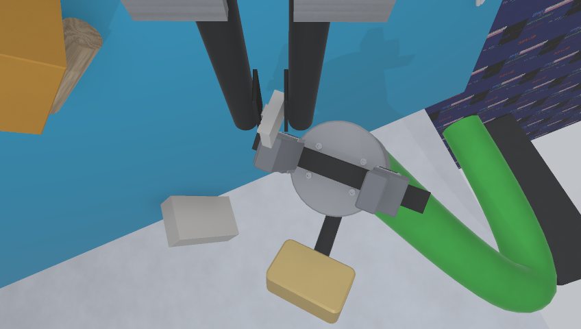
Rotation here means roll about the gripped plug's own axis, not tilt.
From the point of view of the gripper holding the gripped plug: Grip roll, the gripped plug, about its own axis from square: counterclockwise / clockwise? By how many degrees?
clockwise, 21°
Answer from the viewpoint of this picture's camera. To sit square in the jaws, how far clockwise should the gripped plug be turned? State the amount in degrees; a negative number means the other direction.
-21
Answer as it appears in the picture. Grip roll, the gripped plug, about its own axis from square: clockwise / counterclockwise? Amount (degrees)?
clockwise, 21°
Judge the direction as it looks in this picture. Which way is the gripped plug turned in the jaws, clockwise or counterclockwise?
clockwise
